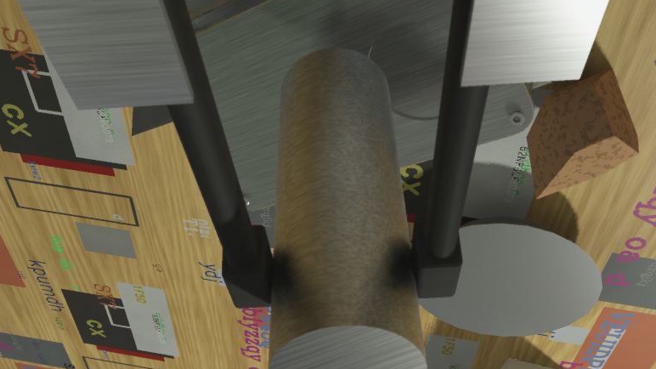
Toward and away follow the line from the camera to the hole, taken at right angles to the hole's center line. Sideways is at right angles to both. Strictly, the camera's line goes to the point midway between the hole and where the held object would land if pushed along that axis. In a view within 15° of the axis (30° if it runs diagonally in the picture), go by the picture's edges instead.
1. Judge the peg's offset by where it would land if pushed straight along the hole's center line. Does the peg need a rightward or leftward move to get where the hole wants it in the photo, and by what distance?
Rightward, 17.8 mm

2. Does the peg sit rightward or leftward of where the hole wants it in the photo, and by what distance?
Leftward, 17.8 mm

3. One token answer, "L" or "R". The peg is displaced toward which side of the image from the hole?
L

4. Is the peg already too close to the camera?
No

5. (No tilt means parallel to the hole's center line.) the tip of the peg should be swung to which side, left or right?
right
